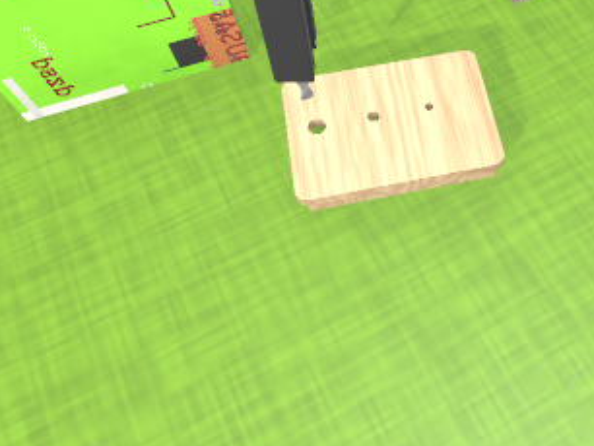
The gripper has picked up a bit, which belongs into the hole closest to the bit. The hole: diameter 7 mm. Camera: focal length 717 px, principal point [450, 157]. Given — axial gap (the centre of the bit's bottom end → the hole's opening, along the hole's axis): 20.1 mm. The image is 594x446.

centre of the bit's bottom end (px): [307, 96]
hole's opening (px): [316, 126]
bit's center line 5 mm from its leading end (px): [304, 89]
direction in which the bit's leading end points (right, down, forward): [-0.02, 0.40, 0.92]
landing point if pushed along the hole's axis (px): [315, 125]
